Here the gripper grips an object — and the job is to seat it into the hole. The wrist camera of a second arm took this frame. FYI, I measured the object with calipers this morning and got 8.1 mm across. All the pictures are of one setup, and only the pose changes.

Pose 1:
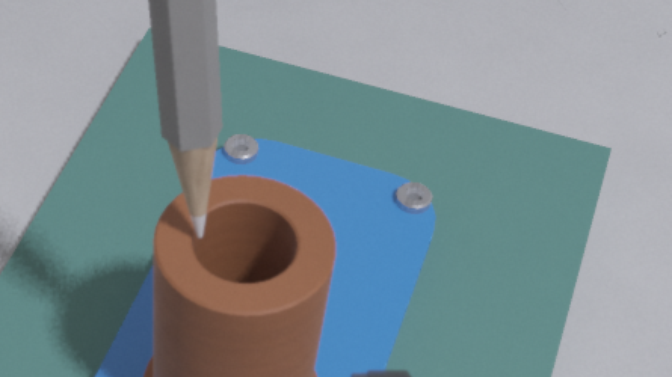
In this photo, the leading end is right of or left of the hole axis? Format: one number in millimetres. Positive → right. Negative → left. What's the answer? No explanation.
-6.5

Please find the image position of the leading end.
(199, 235)

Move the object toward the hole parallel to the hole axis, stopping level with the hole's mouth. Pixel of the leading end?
(199, 239)

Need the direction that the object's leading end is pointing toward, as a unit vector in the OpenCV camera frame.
[0.10, 0.66, 0.75]

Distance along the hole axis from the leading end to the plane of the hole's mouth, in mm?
0.9 mm

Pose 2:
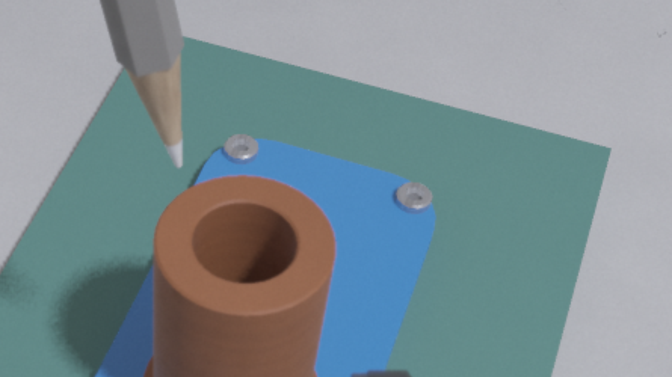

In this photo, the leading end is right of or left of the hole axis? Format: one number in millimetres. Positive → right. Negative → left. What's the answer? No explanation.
-9.5

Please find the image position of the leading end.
(178, 165)

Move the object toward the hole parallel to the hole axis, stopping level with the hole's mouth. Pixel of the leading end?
(176, 260)

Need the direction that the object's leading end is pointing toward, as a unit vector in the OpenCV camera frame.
[0.21, 0.58, 0.79]

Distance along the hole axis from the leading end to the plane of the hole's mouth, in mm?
19.6 mm

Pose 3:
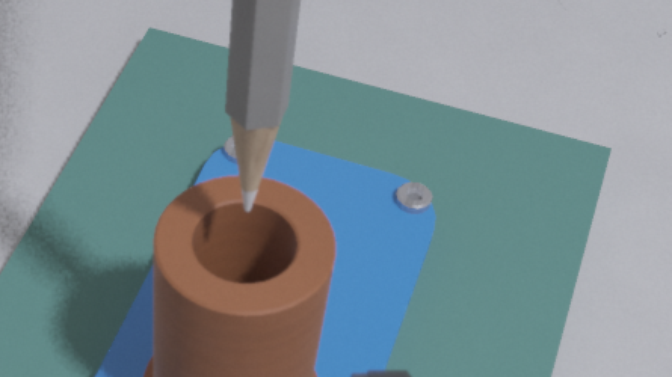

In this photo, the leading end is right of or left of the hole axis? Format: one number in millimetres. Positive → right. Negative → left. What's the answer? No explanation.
0.0

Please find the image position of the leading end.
(247, 209)

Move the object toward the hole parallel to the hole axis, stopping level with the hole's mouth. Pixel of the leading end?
(244, 240)

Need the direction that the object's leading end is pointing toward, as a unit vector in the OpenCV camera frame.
[0.02, 0.58, 0.81]

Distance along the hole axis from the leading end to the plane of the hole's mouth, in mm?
6.8 mm

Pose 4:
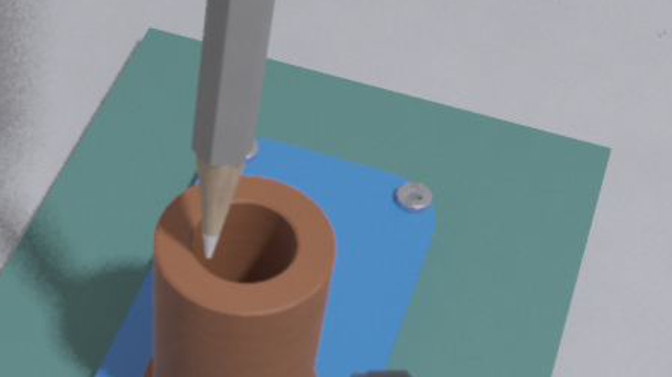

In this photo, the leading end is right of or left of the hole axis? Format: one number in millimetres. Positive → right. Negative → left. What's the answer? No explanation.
-5.0

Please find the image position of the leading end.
(208, 256)

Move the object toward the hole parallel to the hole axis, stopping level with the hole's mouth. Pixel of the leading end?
(207, 262)

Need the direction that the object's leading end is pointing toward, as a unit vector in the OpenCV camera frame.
[-0.04, 0.68, 0.73]

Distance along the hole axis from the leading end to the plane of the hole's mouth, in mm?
1.5 mm

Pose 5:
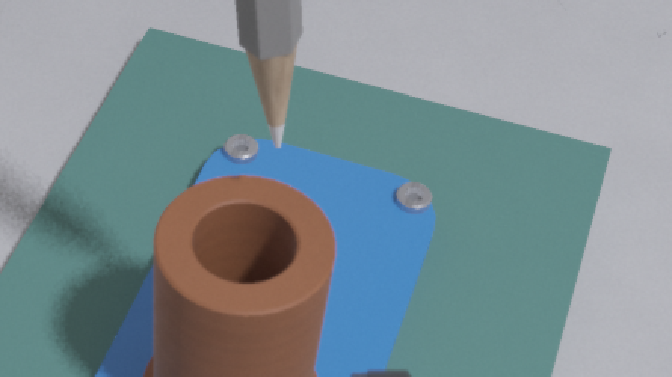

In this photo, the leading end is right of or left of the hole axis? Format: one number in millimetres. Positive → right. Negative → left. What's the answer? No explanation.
3.3

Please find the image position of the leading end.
(277, 145)

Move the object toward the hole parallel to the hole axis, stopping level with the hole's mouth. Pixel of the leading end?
(271, 204)

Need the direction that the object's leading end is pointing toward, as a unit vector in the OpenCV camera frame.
[0.15, 0.59, 0.80]

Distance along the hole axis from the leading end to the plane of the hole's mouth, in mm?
12.3 mm

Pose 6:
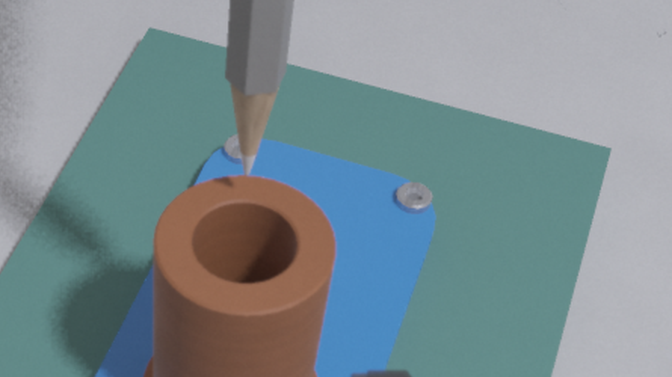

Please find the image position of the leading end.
(246, 173)

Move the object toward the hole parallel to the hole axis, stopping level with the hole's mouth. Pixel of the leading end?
(244, 195)

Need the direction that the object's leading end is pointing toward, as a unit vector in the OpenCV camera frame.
[0.03, 0.57, 0.82]

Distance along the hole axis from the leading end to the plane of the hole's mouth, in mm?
4.9 mm

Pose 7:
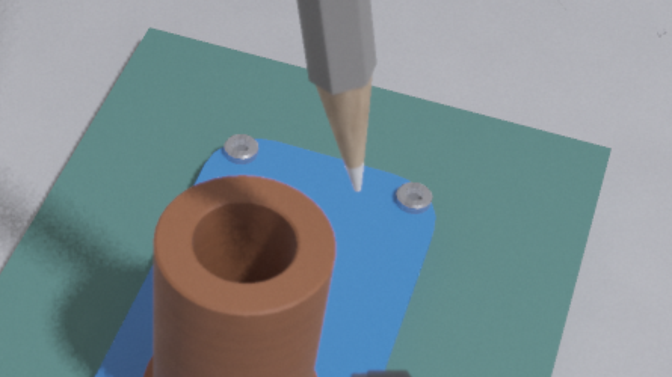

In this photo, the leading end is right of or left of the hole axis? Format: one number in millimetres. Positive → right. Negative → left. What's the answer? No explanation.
14.1

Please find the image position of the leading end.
(357, 189)

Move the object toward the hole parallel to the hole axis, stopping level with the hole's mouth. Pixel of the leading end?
(341, 271)

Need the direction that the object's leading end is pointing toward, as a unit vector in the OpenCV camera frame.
[0.23, 0.64, 0.74]

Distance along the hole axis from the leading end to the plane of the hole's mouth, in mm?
17.2 mm

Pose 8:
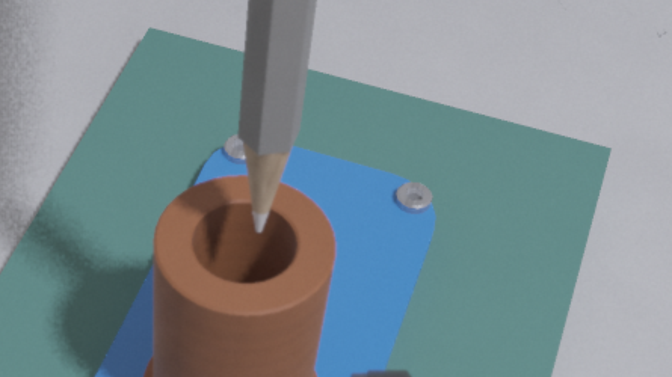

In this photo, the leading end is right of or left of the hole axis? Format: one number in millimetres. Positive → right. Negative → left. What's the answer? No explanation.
1.9

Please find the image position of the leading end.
(258, 230)

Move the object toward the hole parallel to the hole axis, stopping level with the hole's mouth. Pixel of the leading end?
(257, 240)

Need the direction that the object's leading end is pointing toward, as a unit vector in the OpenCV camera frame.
[0.02, 0.58, 0.81]

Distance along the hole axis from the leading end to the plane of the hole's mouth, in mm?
2.3 mm
